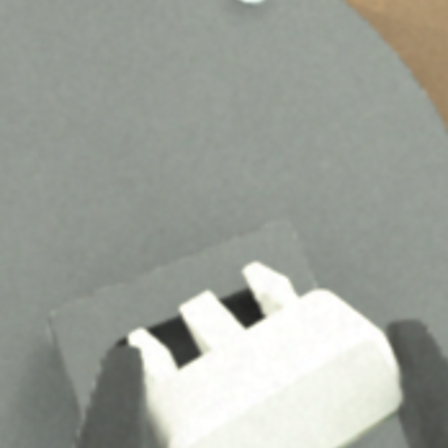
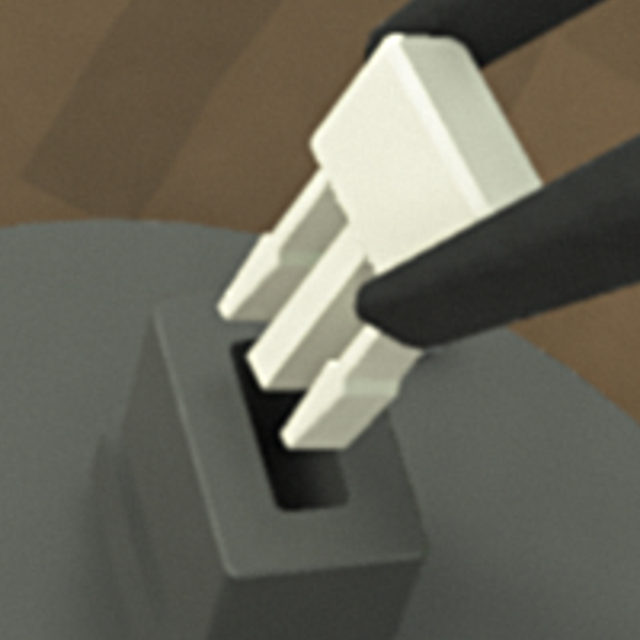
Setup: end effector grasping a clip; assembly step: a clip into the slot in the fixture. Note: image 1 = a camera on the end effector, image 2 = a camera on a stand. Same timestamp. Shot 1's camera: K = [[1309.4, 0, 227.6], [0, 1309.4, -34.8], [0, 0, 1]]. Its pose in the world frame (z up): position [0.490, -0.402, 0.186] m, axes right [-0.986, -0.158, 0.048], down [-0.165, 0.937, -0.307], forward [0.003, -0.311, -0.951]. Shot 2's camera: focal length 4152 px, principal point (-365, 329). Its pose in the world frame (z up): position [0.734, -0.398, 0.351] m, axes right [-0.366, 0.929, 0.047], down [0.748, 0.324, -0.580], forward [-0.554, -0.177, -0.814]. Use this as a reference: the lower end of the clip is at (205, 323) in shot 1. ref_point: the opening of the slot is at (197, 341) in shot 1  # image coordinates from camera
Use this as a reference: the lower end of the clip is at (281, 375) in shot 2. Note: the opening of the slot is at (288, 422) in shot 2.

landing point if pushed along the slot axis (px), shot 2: (270, 412)
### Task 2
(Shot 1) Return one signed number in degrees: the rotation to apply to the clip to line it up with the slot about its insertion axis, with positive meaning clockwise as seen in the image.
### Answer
8
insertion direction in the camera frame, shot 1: [-0.05, 0.31, 0.95]
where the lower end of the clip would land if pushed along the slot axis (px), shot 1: (203, 325)
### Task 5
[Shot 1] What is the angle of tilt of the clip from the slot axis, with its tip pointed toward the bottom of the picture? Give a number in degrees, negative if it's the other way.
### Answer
-18
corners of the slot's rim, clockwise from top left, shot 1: (110, 343), (261, 282), (284, 339), (131, 402)
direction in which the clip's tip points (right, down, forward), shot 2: [-0.38, 0.64, 0.67]
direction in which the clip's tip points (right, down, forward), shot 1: [-0.25, -0.01, 0.97]
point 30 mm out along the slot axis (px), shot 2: (344, 243)
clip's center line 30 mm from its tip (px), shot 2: (437, 174)
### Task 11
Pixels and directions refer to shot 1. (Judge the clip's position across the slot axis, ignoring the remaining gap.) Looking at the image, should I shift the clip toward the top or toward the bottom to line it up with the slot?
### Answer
Shift it toward the bottom of the image.
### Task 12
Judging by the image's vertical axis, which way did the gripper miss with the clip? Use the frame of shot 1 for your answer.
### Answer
Up
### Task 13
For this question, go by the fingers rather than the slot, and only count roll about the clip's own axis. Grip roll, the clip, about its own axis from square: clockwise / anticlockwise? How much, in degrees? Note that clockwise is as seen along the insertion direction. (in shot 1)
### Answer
anticlockwise, 22°
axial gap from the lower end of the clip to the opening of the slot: 6.4 mm
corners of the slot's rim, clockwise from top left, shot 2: (226, 341), (299, 334), (352, 505), (277, 514)
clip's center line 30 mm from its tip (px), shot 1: (273, 403)
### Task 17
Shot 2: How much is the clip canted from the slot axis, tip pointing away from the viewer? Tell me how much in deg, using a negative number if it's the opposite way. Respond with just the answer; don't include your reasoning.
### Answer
-14
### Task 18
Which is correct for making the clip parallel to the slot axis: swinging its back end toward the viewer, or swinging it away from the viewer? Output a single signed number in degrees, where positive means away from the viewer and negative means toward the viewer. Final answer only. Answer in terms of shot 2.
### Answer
-14
